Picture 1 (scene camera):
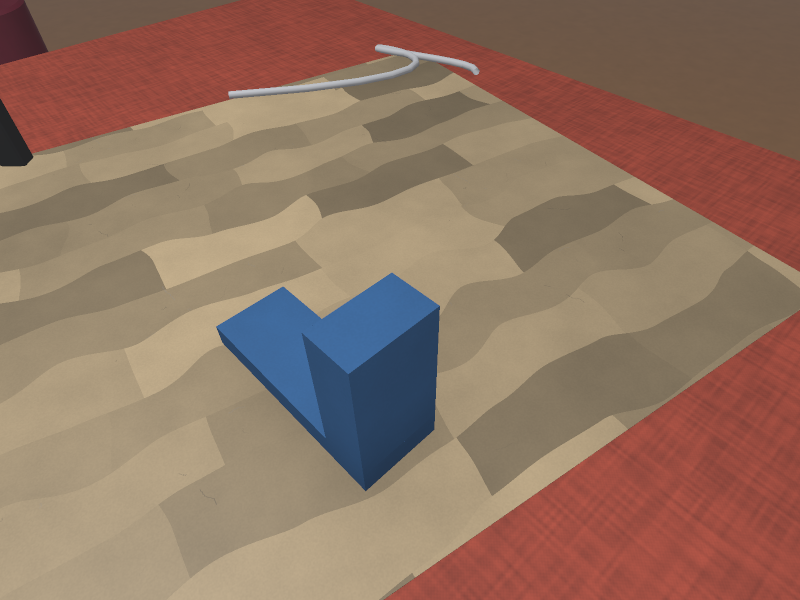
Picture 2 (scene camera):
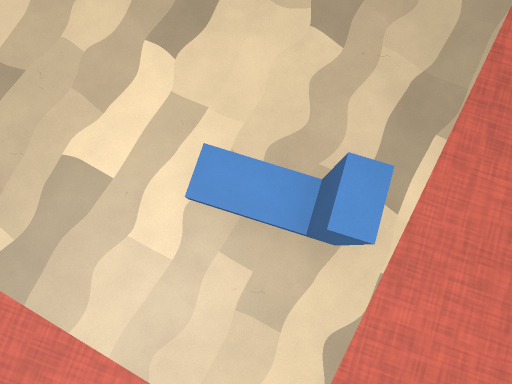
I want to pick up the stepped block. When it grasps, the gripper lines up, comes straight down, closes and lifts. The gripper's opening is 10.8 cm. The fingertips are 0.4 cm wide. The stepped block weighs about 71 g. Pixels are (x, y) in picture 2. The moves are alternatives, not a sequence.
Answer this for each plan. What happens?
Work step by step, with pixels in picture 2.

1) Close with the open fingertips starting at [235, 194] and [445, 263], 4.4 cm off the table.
Way in: clear.
The fingers overlap it by 2.5 cm from their tips.
Width at the pads: 2.0 cm
Once gripped, the pads press on it head-on.
Weight: about 71 g
Center of mass: [305, 199], 2.1 cm horizontally from the middle of where it's gripped
The pads can hold that.
Answer: It's held firmly, and lifts cleanly.

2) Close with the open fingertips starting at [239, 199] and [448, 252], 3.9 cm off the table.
Way in: clear.
The fingers overlap it by 2.9 cm from their tips.
Width at the pads: 2.0 cm
Once gripped, the pads press on it head-on.
Weight: about 71 g
Center of mass: [305, 199], 2.0 cm horizontally from the middle of where it's gripped
The pads can hold that.
Answer: It's held firmly, and lifts cleanly.
